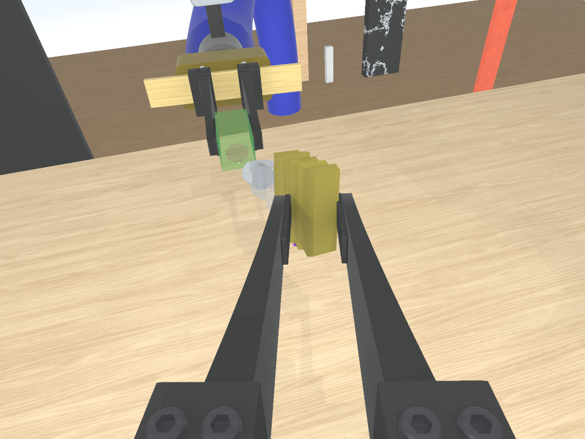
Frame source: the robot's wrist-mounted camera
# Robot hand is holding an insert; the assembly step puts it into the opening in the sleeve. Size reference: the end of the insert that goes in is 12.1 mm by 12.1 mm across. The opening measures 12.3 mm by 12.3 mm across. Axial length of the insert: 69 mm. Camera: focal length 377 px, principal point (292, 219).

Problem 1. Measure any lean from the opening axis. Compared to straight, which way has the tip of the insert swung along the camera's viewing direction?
Away from the camera
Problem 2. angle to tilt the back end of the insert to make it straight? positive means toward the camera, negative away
-12°
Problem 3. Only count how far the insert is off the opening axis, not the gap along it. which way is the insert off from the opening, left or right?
right
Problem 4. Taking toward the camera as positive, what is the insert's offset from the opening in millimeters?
2.4 mm
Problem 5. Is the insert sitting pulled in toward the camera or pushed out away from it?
Pulled in toward the camera, 2.4 mm.
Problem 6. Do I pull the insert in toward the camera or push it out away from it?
Push it out away from the camera, 2.4 mm.
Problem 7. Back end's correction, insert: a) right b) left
b
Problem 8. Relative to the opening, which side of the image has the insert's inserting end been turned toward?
Left
